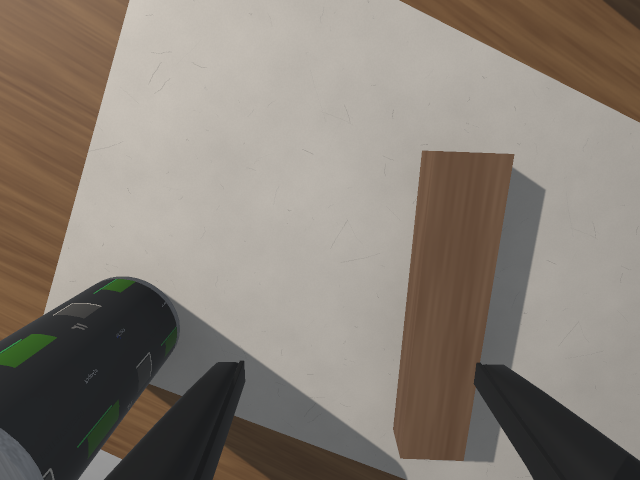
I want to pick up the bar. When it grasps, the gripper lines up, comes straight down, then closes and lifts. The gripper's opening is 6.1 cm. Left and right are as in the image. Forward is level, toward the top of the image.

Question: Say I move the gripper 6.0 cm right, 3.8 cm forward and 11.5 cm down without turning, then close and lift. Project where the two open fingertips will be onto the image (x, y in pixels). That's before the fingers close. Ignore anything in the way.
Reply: (394, 185) and (506, 185)

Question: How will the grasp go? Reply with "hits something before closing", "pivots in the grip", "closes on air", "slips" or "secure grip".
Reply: secure grip

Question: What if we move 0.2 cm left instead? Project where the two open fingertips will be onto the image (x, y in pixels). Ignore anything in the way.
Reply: (238, 370) and (468, 372)
